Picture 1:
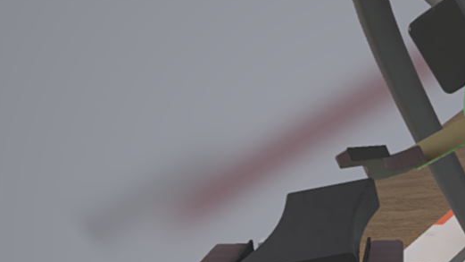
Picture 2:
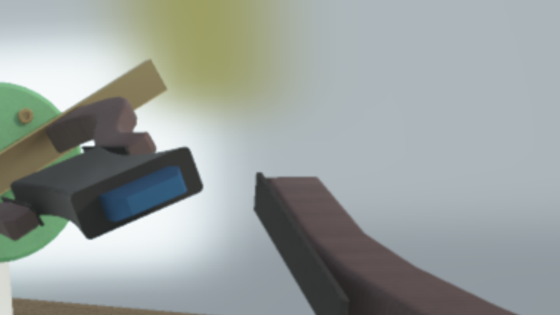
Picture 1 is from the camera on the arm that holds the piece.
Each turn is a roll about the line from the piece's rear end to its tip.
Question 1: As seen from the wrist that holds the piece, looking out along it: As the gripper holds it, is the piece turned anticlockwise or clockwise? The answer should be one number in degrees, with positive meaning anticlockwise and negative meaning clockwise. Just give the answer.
9.6
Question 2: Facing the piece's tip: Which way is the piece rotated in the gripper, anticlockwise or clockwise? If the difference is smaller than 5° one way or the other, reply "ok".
Clockwise
